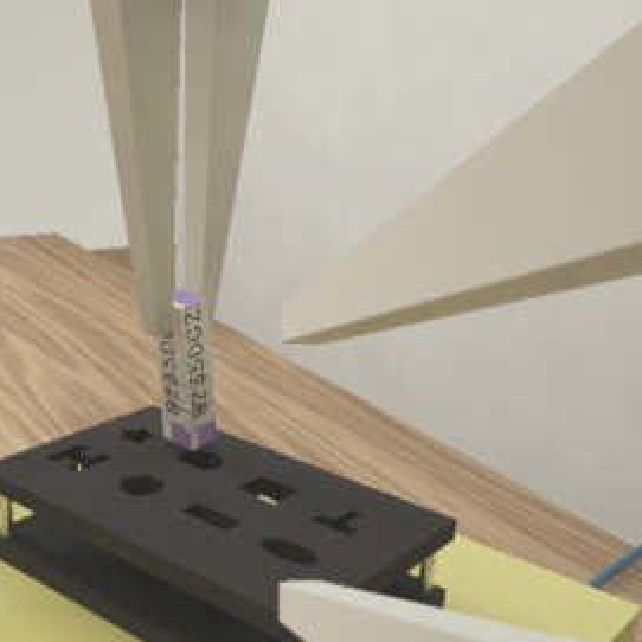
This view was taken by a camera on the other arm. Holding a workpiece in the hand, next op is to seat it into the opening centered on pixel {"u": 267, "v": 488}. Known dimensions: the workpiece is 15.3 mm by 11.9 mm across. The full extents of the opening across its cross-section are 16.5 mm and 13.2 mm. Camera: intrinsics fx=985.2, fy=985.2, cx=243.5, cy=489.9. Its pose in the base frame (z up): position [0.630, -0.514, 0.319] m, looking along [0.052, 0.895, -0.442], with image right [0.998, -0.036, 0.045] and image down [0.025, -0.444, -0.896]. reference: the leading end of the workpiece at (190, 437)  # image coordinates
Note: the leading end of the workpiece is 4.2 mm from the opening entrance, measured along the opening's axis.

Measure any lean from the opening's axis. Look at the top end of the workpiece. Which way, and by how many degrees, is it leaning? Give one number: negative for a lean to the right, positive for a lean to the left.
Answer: +5°
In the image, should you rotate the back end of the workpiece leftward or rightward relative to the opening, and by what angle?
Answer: Rightward, 5°
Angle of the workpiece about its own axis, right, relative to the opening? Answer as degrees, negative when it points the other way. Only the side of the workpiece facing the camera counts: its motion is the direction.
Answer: -4
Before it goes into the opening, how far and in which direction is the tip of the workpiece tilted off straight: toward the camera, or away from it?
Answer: 6° away from the camera
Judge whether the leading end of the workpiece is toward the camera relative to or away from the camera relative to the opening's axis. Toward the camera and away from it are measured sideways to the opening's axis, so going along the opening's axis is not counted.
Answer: Away
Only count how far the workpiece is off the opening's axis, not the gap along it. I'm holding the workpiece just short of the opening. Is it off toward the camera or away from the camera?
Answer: It's off away from the camera.
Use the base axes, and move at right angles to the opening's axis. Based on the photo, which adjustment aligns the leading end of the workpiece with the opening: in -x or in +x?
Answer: +x
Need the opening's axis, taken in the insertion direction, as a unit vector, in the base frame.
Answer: [0.00, 0.00, -1.00]
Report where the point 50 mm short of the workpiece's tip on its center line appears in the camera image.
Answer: (179, 307)
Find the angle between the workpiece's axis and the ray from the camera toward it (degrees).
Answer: 61 degrees
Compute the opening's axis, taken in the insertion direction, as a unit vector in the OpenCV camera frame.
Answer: [-0.05, 0.90, 0.44]
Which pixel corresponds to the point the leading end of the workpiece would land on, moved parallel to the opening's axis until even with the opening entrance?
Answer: (190, 448)
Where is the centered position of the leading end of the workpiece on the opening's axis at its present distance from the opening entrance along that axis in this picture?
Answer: (268, 477)
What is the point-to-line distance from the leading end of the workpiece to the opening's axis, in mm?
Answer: 42 mm
